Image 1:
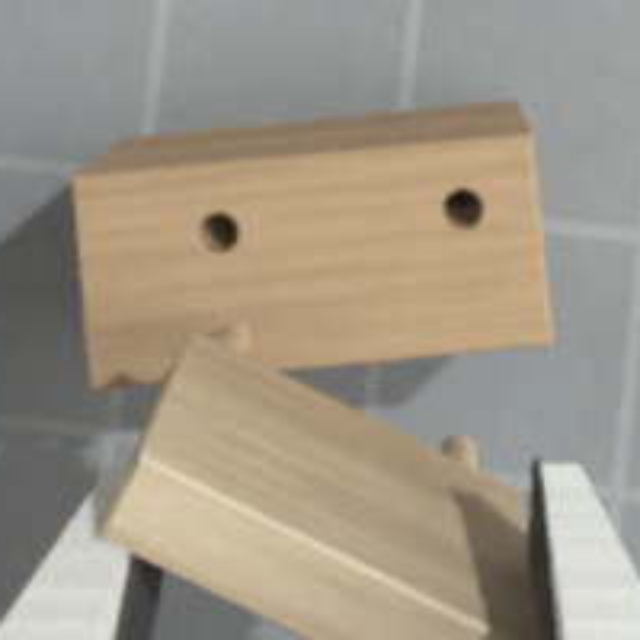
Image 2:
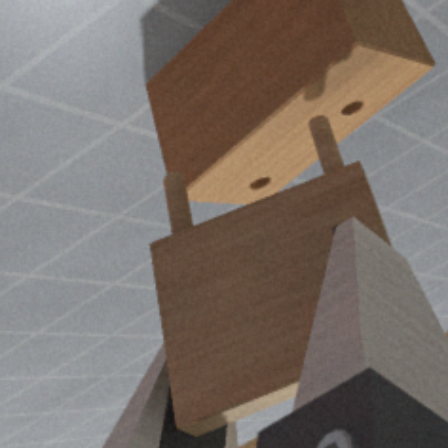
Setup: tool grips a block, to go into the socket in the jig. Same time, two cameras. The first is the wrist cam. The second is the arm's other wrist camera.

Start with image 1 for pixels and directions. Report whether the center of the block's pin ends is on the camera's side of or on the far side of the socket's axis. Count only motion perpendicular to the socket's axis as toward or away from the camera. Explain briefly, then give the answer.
Image 1: leading end at (345, 393), socket at (340, 221)
Image 2: leading end at (245, 147), socket at (305, 147)
Let g be the gap along the axis, d the offset away from image 1's camera, and s the offset to the right in image 1
s ≈ 5.1 mm
In image 1 it looks 19.3 mm out along the axis: 0.23 g + 0.97 d - 0.06 s = 19.3
In image 2 it looks -4.3 mm out along the axis: 0.91 g - 0.39 d + 0.14 s = -4.3
Solving: g = 2.9 mm, d = 19.5 mm
Answer: Far side
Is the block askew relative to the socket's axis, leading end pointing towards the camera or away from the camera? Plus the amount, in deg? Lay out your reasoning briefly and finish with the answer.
If it were straight, the block would be seen about 19° from end-on
It's seen about 23° from end-on
Its tail end leans 23 - 19 = 4° away from the camera, so its leading end points towards the camera
Answer: Towards, 4°
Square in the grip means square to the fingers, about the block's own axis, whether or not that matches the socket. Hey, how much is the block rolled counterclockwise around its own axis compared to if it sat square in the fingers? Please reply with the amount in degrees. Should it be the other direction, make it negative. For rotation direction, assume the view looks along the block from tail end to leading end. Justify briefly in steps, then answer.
Across its leading end, its midline runs from (218, 329) to (472, 456)
Square in the fingers, that would run from (203, 393) to (488, 392)
So it's rolled about 27° clockwise
Answer: -27
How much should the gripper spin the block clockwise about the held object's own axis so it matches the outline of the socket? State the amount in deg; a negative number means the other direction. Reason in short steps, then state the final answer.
Across its leading end, its midline runs from (218, 329) to (472, 456)
Matched to the socket, that would run from (204, 407) to (487, 378)
So it's rolled about 33° clockwise
Answer: -33
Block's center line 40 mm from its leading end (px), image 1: (326, 574)
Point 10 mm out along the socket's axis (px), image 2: (320, 188)
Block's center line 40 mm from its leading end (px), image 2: (299, 359)
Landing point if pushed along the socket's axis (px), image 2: (241, 135)
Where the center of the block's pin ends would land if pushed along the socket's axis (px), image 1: (347, 385)
